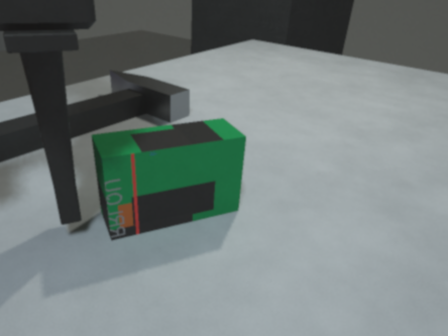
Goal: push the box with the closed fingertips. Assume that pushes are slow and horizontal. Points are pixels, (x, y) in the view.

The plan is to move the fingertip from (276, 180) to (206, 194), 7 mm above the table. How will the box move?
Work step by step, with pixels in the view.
In the view, it goes mostly left.
The center of mass is at (170, 175). Projected to the push's height, it's at (170, 202).
The push's line passes through the center of mass.
Pushing left, through the center of mass, slides it with almost no turn.
Answer: It slides along with almost no turn.
